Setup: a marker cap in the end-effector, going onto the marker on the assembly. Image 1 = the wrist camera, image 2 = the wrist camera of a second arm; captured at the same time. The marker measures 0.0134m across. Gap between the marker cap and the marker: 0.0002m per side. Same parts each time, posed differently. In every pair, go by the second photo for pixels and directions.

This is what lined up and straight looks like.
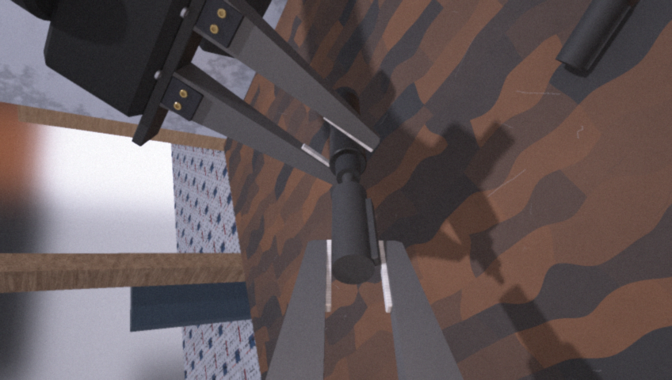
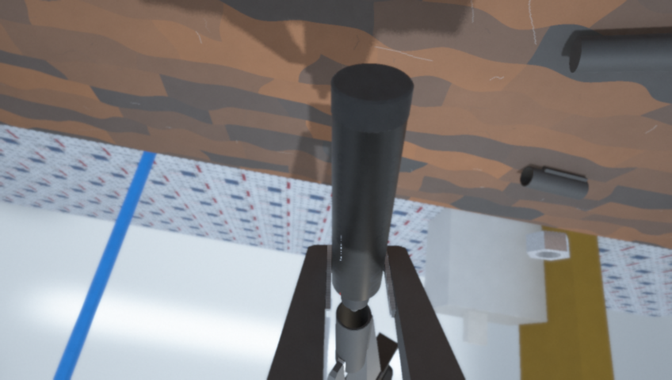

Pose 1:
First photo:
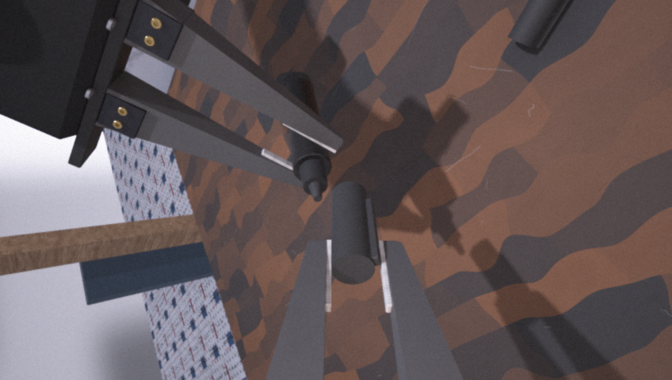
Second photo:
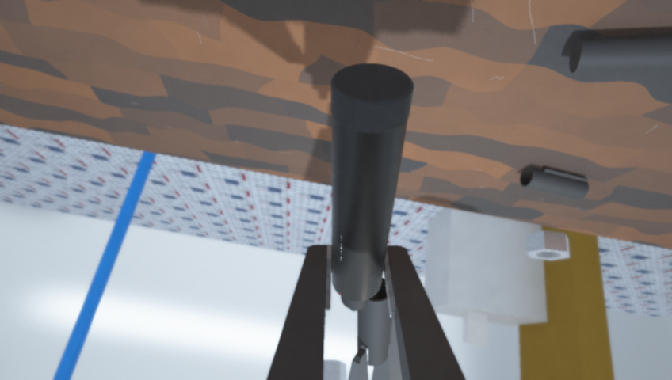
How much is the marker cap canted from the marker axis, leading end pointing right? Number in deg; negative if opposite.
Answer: -4

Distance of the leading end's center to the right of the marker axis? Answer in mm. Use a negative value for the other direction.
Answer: +8.3

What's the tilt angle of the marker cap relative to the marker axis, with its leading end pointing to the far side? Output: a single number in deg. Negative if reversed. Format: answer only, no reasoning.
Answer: +12

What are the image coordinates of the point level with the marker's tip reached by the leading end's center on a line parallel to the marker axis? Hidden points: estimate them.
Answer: (375, 285)

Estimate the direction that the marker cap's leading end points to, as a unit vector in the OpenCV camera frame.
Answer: [-0.02, -0.86, -0.52]

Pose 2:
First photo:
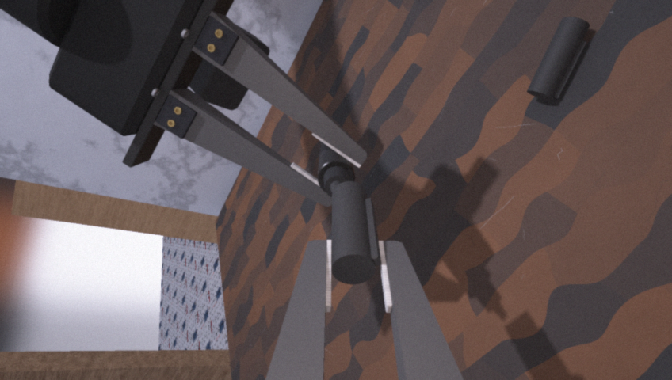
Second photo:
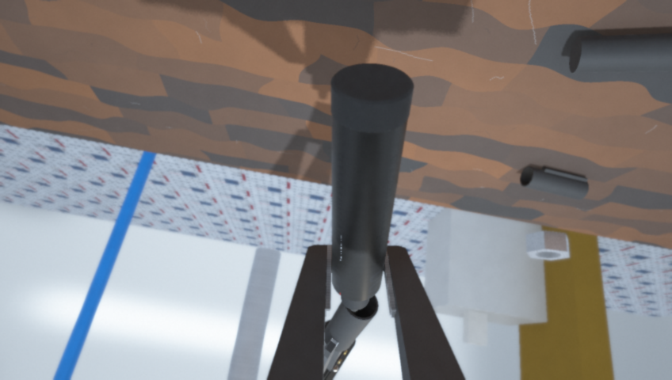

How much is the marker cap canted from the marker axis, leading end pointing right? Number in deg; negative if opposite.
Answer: +13

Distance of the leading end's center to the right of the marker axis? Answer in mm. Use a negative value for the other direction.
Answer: +3.1

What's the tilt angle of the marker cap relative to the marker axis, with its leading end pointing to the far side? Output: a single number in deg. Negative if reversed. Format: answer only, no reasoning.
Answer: -6

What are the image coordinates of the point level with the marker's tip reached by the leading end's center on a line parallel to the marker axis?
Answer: (362, 298)

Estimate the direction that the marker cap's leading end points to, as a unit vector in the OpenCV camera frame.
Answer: [0.22, -0.62, -0.75]

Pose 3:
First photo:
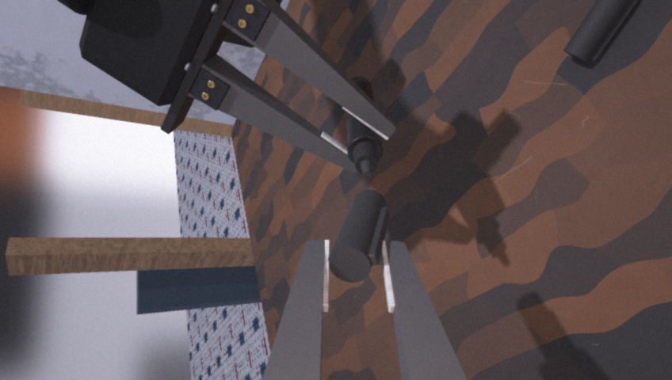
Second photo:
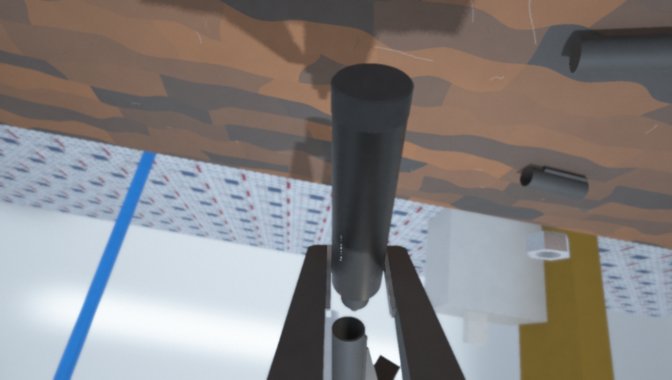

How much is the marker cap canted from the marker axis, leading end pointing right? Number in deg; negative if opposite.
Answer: -2

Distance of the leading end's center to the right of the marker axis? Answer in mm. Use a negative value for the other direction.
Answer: -1.9

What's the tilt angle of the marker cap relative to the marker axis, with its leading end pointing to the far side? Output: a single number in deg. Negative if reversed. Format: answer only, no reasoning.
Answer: +17

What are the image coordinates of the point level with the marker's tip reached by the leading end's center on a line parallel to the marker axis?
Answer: (349, 304)

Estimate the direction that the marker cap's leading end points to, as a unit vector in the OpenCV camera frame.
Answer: [0.00, -0.90, -0.44]
